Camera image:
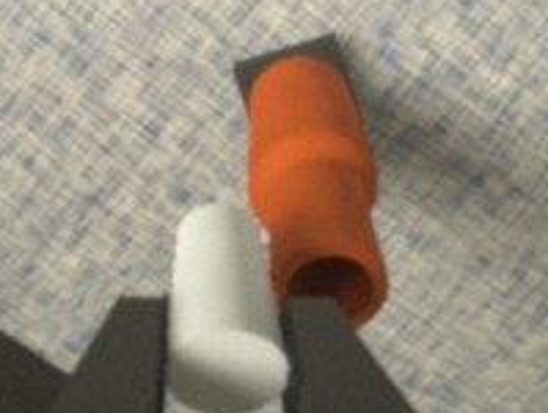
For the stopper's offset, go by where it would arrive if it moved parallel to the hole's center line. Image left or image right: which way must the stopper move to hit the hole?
Image right
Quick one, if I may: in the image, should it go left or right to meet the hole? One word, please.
right
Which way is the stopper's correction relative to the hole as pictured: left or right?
Right
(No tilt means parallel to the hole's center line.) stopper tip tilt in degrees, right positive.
-4
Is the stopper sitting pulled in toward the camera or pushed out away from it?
Pulled in toward the camera, 15.6 mm.
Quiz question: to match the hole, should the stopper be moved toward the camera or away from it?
Away from it
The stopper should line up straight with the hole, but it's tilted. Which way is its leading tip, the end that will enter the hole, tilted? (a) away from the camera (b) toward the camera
b
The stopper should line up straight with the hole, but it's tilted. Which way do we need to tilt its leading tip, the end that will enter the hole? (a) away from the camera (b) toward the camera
a
